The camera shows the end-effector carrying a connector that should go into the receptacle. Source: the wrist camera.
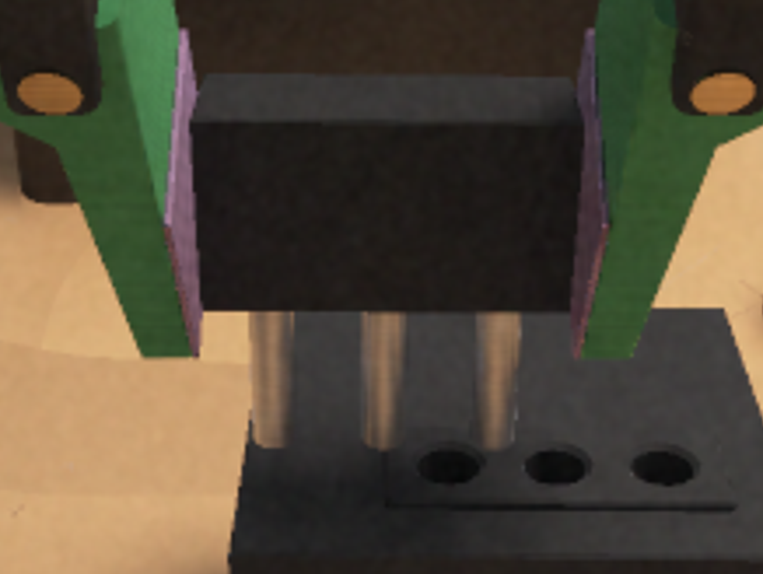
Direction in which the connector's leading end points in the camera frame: [-0.01, 0.86, 0.52]
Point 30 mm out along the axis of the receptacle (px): (573, 221)
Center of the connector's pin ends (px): (383, 437)
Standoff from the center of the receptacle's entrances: 3.7 mm
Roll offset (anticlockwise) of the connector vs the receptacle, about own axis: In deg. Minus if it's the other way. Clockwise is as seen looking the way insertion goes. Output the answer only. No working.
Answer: +1
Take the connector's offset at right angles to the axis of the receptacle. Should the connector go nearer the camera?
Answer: No
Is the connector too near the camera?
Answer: Yes
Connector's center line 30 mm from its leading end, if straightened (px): (383, 189)
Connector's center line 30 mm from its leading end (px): (386, 185)
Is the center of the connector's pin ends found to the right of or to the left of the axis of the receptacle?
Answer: Left
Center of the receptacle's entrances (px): (555, 462)
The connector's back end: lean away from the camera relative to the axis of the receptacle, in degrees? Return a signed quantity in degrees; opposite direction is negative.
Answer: +2
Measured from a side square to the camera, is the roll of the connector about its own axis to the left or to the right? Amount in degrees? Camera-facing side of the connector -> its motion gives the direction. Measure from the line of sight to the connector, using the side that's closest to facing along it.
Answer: 0°
